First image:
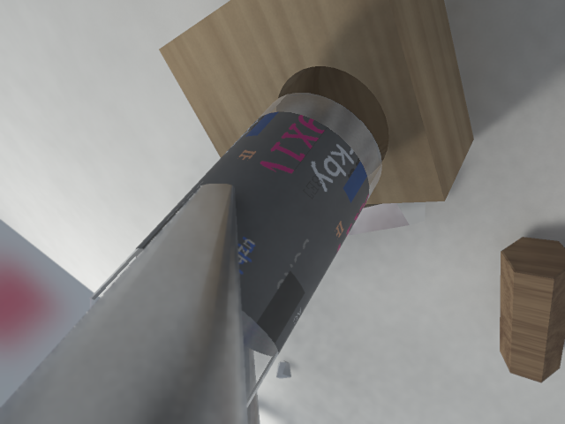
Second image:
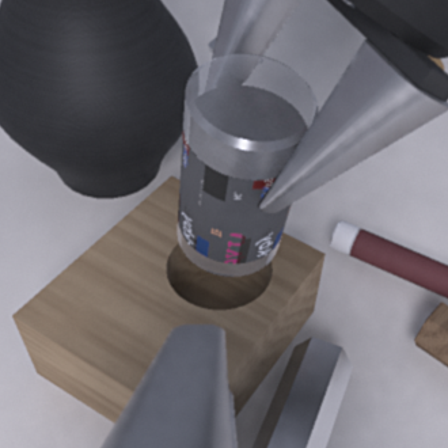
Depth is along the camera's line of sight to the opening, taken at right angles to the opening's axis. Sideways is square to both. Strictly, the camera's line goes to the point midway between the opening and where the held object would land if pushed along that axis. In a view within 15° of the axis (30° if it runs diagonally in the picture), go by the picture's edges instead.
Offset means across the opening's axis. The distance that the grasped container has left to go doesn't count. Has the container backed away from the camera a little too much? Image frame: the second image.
Yes

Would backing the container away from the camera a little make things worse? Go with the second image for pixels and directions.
Yes

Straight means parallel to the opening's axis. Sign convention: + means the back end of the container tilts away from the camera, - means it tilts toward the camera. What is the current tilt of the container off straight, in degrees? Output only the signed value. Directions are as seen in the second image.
-8

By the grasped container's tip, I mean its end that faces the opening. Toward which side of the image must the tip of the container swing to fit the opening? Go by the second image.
Right

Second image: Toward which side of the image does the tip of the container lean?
Left

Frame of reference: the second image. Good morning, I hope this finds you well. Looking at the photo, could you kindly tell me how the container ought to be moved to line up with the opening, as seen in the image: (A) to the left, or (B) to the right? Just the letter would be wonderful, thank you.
A

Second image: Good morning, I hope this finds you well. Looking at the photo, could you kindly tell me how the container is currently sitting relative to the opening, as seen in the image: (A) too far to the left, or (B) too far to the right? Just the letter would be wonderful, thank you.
B

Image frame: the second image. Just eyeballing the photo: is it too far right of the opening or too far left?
It's too far right.
